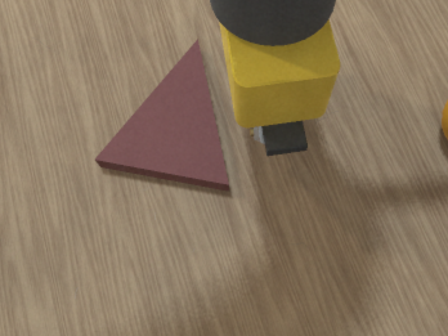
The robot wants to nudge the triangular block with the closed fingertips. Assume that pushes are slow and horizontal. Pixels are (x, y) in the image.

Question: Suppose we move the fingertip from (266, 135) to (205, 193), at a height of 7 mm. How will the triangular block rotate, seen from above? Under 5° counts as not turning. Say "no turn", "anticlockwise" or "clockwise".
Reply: clockwise
